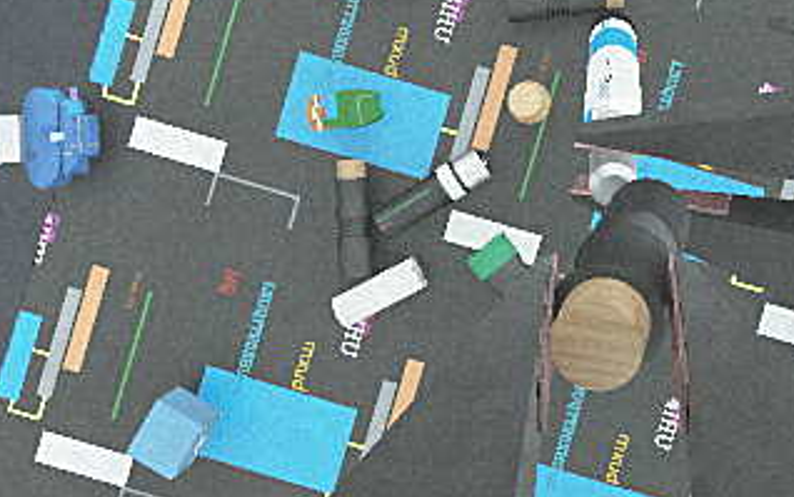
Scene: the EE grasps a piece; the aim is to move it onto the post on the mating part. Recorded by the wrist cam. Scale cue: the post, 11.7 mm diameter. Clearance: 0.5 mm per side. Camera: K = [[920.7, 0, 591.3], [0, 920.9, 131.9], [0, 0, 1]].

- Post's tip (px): (613, 189)
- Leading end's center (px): (648, 217)
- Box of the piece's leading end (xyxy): [607, 177, 690, 257]
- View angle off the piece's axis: 19.7°
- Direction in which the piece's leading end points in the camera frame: [0.19, -0.22, 0.96]
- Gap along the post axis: 5.6 mm
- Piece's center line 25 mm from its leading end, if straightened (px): (652, 271)
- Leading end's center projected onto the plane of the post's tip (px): (647, 207)

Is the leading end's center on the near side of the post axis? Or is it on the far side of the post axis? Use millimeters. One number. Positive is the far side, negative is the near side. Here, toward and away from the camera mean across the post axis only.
5.2

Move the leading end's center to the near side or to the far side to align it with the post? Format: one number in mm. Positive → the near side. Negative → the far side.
5.2

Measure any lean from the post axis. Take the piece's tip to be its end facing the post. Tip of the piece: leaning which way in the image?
Right

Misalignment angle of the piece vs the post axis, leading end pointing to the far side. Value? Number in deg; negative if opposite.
8.7

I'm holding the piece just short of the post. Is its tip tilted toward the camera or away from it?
Away from the camera.

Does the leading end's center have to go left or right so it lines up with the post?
Left

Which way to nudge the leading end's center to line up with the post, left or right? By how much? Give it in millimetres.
Left, 8.0 mm
